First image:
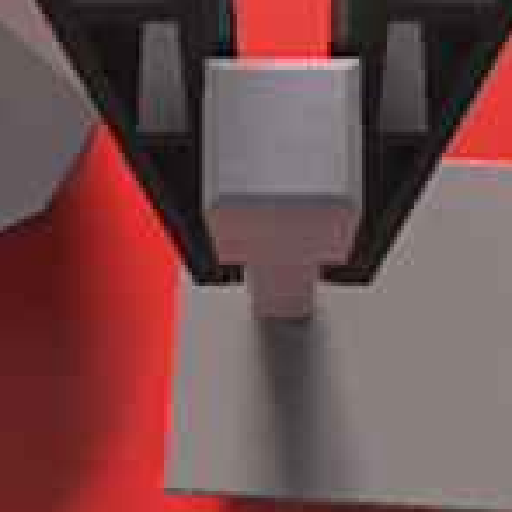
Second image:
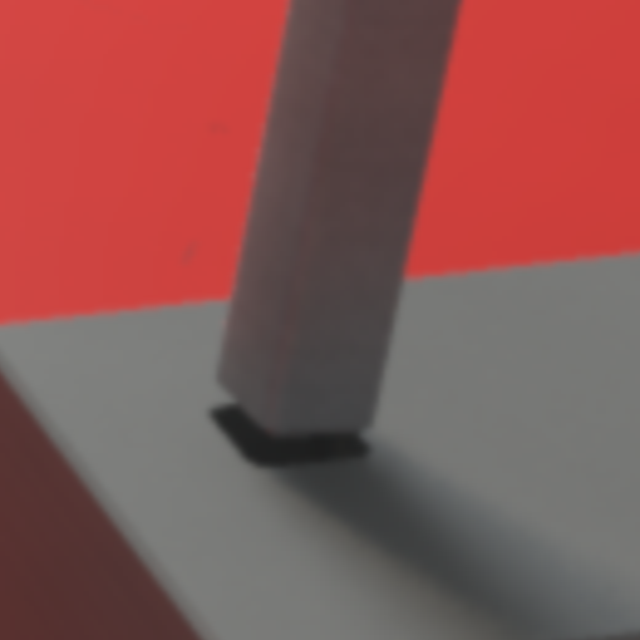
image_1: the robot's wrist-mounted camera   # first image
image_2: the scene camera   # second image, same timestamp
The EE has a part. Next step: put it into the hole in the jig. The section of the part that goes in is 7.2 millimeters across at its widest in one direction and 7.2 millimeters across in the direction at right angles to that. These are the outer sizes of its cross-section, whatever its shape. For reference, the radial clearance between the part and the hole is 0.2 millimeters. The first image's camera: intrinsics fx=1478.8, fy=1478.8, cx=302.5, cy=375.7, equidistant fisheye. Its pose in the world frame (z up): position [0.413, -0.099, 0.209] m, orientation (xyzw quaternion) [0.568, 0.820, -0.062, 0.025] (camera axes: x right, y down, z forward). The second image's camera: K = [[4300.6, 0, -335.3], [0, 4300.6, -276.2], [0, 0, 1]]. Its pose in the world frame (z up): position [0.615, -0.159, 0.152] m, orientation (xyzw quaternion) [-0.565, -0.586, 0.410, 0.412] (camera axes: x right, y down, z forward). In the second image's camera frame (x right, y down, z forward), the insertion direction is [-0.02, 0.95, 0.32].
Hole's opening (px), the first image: (284, 289)
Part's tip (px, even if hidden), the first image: (282, 288)
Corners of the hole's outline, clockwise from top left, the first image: (254, 256), (317, 259), (313, 322), (250, 318)
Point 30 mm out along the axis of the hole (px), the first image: (245, 249)
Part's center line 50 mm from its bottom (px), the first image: (282, 213)
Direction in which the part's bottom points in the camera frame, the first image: [-0.01, 0.06, 1.00]
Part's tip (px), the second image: (292, 407)
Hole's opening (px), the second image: (289, 431)
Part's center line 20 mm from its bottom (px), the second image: (359, 78)
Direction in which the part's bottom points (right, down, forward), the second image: [-0.14, 0.95, 0.29]
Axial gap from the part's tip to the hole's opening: 1 mm
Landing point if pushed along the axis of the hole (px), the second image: (290, 431)
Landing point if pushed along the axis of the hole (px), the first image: (284, 289)

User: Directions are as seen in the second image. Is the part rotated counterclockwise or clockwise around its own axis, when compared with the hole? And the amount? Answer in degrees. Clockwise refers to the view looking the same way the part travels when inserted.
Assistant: Counterclockwise, 4°

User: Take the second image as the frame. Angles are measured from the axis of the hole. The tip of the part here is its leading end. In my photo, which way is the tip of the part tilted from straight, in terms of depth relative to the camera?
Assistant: Toward the camera

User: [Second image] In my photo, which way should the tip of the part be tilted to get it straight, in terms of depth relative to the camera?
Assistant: Away from the camera

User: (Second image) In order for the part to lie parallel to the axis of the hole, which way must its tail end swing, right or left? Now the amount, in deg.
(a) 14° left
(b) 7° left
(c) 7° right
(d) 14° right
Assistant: b

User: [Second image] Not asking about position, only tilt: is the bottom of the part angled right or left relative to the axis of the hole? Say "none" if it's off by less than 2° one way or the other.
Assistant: Left

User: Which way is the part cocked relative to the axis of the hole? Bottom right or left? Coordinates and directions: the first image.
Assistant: Left
